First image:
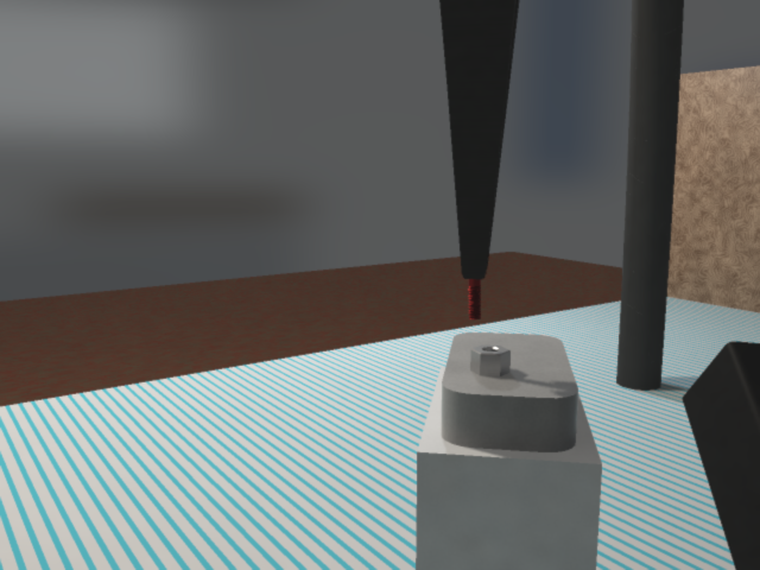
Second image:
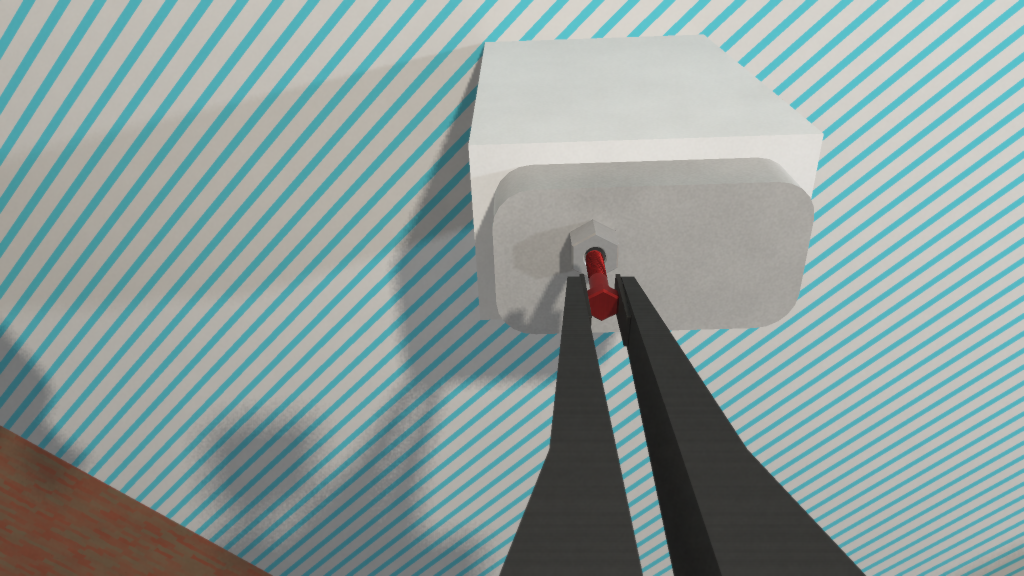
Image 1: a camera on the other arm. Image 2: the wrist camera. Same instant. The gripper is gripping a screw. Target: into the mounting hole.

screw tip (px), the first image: (474, 318)
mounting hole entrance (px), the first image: (490, 349)
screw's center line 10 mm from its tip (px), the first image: (474, 287)
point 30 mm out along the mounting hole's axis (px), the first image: (493, 256)
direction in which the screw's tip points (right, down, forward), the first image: [0.03, 0.98, 0.19]
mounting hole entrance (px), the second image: (595, 257)
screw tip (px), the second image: (594, 258)
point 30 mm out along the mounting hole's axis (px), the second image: (610, 327)
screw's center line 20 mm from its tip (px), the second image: (602, 303)
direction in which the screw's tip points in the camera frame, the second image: [0.02, -0.48, 0.88]
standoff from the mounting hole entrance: 10.2 mm
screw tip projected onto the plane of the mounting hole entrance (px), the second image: (589, 237)
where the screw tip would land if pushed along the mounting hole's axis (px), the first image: (474, 349)
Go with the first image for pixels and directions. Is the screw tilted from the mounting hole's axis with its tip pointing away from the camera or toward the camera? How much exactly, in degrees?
away, 1 degree
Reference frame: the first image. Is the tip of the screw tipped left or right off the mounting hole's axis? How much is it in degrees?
right, 2 degrees
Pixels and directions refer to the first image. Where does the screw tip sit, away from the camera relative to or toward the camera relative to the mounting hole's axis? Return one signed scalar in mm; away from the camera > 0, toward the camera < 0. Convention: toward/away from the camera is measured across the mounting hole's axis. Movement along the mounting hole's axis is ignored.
-1.3
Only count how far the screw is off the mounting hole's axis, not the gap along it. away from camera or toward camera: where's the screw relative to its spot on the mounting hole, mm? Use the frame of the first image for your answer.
toward camera, 1.3 mm
